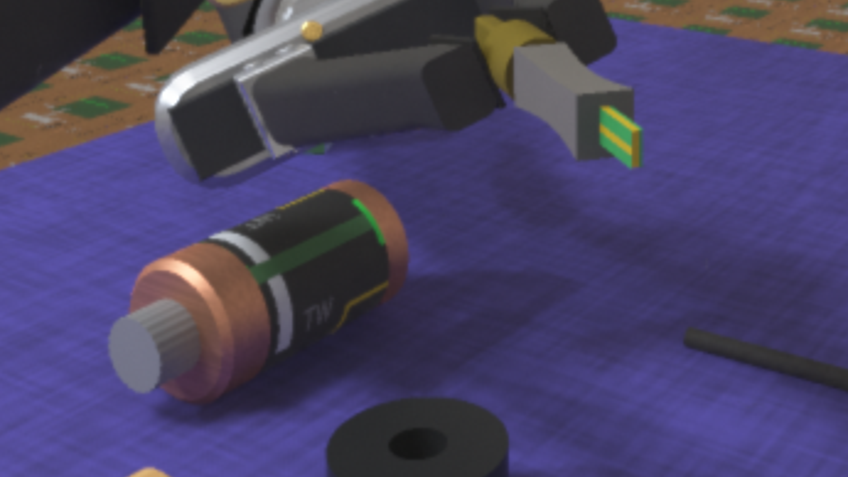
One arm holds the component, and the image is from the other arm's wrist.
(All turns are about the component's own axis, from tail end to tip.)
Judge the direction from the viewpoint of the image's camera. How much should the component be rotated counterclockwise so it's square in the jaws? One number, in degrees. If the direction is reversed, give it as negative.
+20.9
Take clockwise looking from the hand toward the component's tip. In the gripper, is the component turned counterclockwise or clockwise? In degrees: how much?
Counterclockwise, 20.9 degrees
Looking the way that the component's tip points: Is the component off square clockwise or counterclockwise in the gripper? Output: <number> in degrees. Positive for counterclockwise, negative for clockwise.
+20.9
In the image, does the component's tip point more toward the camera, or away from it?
Toward
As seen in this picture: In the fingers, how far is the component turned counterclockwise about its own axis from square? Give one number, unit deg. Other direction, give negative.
-20.9
